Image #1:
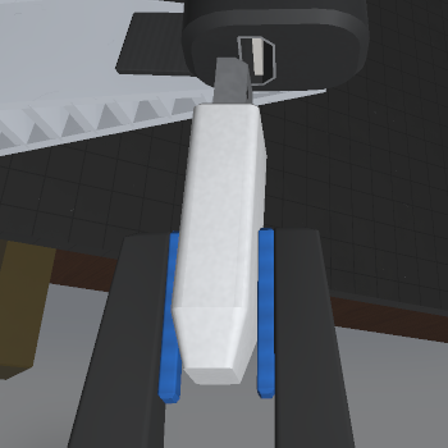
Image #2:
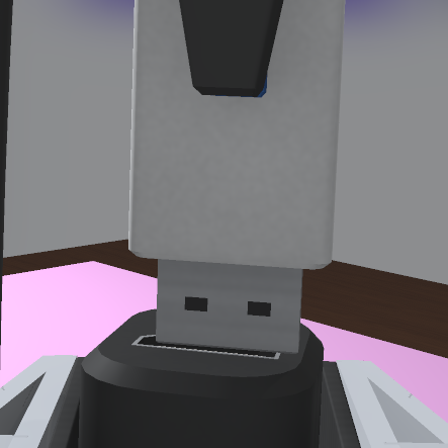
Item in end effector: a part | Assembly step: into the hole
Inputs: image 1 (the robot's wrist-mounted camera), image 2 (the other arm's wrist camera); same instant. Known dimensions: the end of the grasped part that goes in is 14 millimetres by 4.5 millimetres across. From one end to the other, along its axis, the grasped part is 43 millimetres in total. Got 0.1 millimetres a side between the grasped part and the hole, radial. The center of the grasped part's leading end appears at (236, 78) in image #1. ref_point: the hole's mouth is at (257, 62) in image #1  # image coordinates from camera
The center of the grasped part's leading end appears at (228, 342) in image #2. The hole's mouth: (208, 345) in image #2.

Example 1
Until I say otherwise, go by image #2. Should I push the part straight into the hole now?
No. Tilt the part's rear end 3° to the far side, pivoting on its tip. Turn it 2° clockwise, as seen from its rear end. Move the part 2.0 mm left and 3.8 mm to the far side. Then guide it straight in.
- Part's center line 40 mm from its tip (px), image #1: (215, 353)
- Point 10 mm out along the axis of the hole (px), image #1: (257, 119)
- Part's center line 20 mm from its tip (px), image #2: (236, 143)
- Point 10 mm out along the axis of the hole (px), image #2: (213, 250)
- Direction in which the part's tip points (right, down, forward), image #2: [-0.03, 0.99, 0.12]
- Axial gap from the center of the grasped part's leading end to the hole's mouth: 1.4 mm
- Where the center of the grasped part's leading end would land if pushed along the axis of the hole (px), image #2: (228, 356)
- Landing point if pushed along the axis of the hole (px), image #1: (236, 70)

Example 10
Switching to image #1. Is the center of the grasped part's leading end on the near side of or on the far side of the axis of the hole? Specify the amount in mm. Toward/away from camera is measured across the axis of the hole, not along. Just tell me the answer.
Far side, 2.8 mm

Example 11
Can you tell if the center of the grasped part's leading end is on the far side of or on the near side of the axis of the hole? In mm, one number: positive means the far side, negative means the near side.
+2.8
